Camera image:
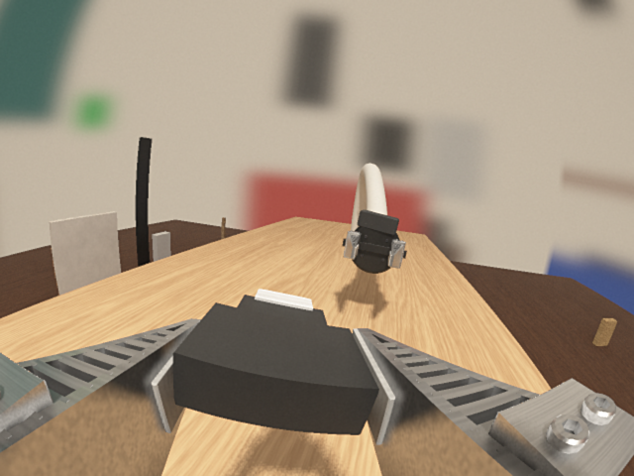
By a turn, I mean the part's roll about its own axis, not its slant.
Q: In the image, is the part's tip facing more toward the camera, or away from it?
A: away

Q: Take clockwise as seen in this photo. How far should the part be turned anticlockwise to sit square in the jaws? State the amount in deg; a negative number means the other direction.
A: 9

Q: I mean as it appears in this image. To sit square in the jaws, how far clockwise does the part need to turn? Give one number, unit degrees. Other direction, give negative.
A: -9
